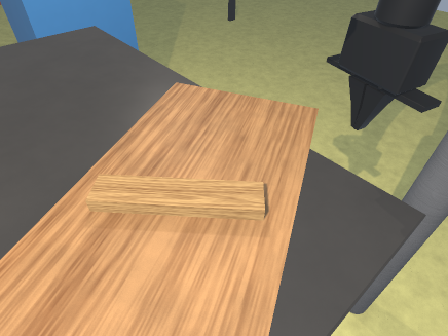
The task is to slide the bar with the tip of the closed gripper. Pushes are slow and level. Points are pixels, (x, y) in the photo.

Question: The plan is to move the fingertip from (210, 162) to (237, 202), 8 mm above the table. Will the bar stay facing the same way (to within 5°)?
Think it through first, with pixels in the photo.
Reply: In the photo, it goes mostly down.
The center of mass is at (178, 196).
The push's line passes right of the center of mass.
Pushing down, right of the center of mass, turns it clockwise.
Answer: No.
